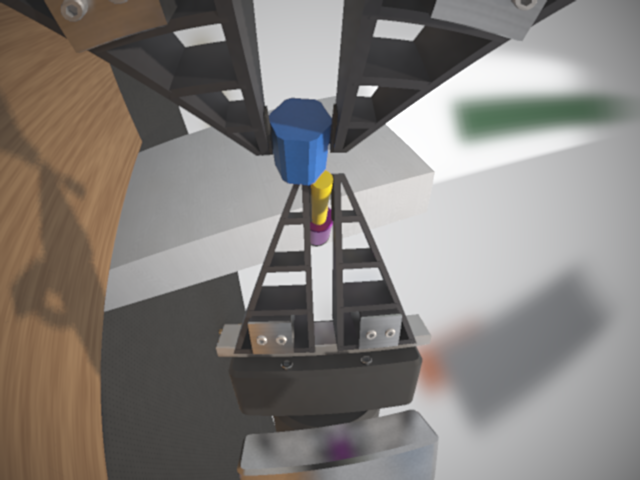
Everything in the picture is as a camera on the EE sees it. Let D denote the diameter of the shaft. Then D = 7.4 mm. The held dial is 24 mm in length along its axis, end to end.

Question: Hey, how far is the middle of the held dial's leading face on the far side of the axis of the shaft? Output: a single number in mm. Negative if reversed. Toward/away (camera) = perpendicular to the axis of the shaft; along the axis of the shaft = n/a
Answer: 4.5
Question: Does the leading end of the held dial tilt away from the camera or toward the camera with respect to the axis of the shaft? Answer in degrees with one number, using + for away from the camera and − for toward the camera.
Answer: -6
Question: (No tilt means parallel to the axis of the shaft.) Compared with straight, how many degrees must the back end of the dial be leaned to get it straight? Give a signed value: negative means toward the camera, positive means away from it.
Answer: -6°
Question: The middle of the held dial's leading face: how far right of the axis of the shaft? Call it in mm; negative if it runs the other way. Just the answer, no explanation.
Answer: -7.5
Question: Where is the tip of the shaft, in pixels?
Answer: (322, 179)
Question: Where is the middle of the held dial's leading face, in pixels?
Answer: (300, 164)
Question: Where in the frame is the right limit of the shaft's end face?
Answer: (332, 179)
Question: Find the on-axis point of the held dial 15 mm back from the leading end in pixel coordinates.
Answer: (300, 137)
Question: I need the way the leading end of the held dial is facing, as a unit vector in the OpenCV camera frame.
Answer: [-0.05, 0.32, 0.94]
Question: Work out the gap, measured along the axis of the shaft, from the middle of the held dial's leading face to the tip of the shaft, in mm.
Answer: 2.1 mm
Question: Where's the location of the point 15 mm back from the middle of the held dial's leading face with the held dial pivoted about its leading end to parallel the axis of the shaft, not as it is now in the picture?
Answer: (299, 141)
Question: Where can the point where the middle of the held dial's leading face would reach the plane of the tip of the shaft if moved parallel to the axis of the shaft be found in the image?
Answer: (300, 167)
